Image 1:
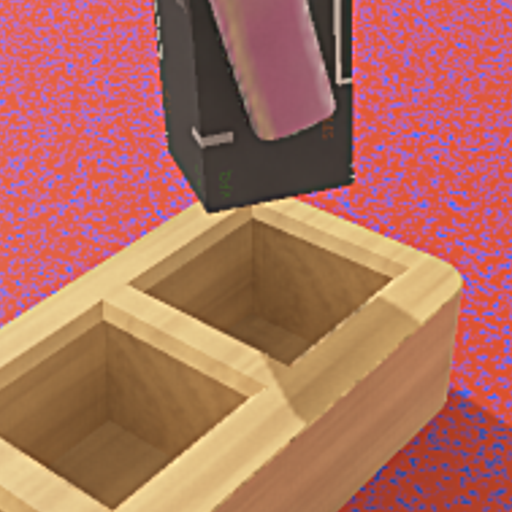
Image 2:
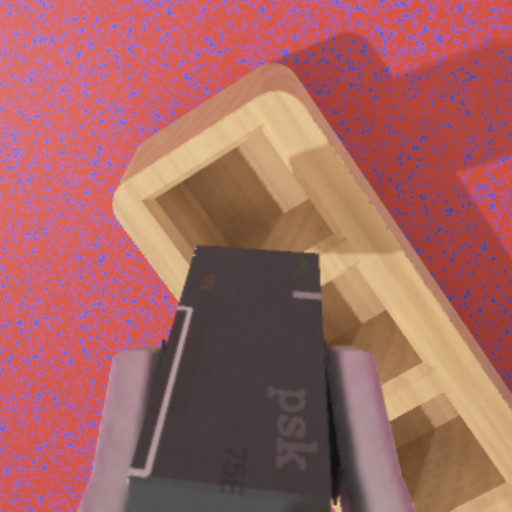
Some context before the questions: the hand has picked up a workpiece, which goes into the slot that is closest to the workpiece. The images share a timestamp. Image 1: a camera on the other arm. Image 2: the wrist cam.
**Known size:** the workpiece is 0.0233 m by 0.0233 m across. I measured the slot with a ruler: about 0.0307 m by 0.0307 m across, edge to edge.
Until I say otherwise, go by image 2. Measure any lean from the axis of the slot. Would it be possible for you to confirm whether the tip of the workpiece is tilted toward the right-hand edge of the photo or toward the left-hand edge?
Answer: It is tilted toward the right-hand edge.
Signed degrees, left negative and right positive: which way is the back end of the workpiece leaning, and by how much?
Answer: -4.8°
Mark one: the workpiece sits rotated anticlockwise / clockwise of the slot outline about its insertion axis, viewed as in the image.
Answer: clockwise
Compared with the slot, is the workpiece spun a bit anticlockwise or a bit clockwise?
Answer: clockwise
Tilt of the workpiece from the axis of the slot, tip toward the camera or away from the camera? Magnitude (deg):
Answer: 2.9° toward
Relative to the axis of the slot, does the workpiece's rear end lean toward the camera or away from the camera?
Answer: away
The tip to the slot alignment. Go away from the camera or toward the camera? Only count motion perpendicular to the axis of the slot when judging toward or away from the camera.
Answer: toward
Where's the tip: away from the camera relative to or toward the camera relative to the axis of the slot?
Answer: away
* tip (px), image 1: [257, 169]
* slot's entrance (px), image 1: [269, 276]
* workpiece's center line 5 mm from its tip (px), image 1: [255, 140]
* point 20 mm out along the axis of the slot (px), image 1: [272, 176]
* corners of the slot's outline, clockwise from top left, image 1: [142, 283], [252, 208], [395, 269], [288, 356]
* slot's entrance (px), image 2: [244, 220]
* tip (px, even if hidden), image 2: [256, 300]
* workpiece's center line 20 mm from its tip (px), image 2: [247, 387]
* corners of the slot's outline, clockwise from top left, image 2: [153, 202], [262, 133], [335, 238], [226, 302]
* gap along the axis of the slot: 23.6 mm
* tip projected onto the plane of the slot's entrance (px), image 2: [255, 235]
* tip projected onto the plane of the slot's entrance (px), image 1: [253, 288]
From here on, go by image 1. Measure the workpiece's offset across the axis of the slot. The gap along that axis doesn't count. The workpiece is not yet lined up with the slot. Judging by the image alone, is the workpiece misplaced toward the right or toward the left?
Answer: Toward the left
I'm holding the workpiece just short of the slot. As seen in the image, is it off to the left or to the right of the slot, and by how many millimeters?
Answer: To the left, 2.5 mm
